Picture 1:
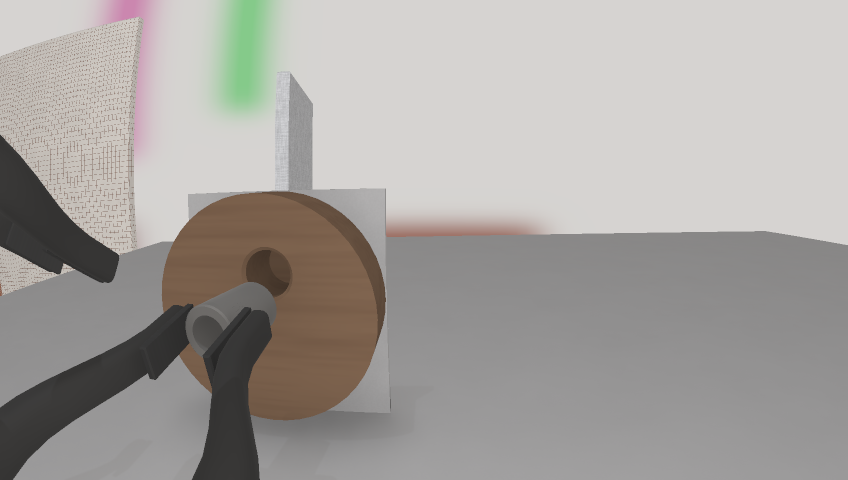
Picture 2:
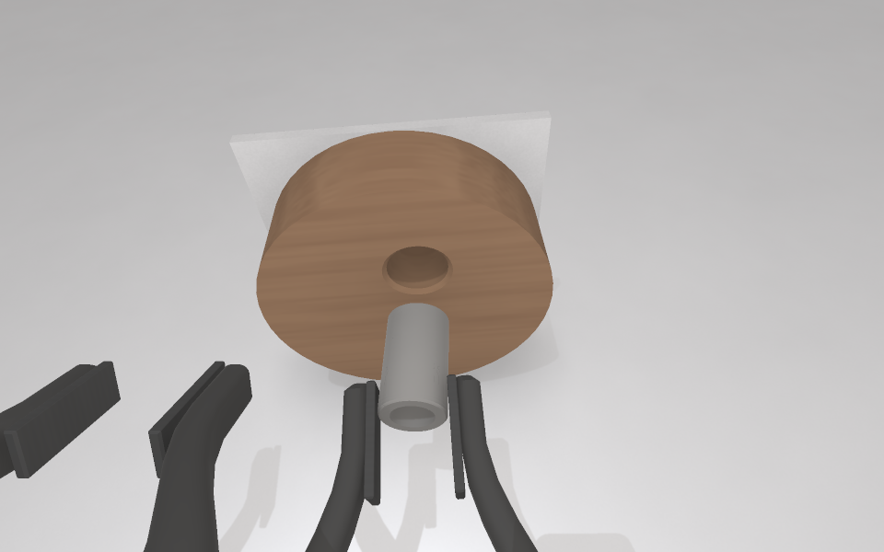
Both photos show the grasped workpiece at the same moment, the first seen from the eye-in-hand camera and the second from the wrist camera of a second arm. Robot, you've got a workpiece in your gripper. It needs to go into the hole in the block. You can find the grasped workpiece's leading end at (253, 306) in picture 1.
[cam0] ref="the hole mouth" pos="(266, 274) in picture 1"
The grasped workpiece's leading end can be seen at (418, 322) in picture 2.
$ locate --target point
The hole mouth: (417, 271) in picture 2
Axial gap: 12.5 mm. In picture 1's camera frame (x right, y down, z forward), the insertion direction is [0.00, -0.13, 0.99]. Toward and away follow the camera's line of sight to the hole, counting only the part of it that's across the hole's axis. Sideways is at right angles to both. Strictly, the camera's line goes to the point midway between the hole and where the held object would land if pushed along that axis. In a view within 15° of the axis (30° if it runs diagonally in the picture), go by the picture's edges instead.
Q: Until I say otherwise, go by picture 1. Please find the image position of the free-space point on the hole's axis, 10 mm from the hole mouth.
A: (256, 280)
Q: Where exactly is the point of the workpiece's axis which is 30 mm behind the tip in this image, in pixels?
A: (210, 333)
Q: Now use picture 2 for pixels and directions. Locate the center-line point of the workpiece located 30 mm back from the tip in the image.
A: (412, 412)
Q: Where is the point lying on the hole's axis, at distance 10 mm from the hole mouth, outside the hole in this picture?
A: (418, 296)
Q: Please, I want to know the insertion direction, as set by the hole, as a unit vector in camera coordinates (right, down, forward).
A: [-0.05, -0.74, 0.67]
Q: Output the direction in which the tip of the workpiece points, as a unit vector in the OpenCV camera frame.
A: [0.02, -0.74, 0.67]
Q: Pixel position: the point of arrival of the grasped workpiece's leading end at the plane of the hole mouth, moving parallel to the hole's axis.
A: (417, 291)
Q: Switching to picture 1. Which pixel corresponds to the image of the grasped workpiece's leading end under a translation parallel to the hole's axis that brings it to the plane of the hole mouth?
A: (266, 298)
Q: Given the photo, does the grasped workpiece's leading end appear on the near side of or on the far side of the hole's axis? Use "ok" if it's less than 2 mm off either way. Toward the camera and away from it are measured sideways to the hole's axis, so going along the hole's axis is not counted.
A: Far side
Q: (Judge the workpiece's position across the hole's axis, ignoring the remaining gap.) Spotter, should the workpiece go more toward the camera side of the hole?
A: Yes
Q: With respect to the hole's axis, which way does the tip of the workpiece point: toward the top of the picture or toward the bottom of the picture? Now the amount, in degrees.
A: Down, 2°
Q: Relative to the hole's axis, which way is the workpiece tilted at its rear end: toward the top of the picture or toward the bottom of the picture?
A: Up
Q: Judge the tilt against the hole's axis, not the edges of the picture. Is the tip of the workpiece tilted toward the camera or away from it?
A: toward
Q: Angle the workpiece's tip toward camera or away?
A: away
